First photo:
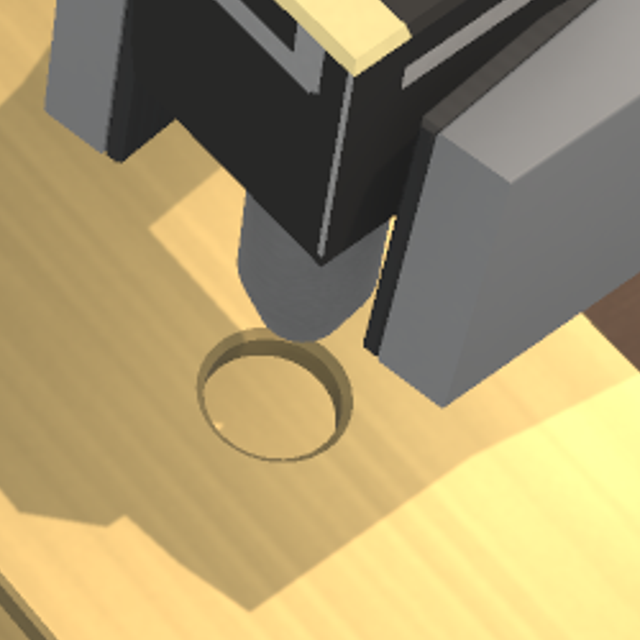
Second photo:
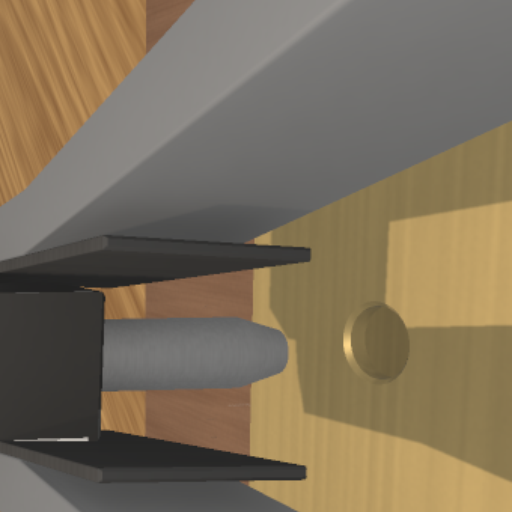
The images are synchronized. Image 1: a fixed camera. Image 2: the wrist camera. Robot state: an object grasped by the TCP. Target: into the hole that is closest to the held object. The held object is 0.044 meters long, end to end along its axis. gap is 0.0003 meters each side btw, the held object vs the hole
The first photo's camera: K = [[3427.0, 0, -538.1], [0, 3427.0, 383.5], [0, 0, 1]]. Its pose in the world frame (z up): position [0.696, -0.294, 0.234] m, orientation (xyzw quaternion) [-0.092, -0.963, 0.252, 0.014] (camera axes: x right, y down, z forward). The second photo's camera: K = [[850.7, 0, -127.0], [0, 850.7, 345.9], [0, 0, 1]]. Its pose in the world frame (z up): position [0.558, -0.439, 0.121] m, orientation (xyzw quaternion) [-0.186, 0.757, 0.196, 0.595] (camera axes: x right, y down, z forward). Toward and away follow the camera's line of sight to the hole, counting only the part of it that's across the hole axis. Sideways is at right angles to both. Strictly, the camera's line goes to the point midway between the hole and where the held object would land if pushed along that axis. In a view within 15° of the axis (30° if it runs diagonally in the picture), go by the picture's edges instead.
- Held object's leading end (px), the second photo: (275, 351)

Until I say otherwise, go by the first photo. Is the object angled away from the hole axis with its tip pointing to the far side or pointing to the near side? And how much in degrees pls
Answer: Far side, 4 deg
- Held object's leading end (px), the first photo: (301, 304)
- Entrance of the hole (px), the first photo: (274, 394)
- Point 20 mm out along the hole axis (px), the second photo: (226, 356)
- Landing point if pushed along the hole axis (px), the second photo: (367, 343)
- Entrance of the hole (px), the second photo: (374, 343)
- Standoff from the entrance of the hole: 13 mm
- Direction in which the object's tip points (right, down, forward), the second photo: [0.99, -0.02, 0.11]
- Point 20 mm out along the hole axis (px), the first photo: (337, 229)

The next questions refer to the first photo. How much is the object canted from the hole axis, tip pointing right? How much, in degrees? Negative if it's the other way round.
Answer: 5
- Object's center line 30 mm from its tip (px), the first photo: (346, 33)

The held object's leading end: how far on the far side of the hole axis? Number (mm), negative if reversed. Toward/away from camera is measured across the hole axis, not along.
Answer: -1
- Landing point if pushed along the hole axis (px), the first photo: (263, 405)
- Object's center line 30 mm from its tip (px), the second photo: (26, 356)
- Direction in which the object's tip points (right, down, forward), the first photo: [0.14, 0.46, 0.88]

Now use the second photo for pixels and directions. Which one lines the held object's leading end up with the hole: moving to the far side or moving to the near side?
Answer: Near side
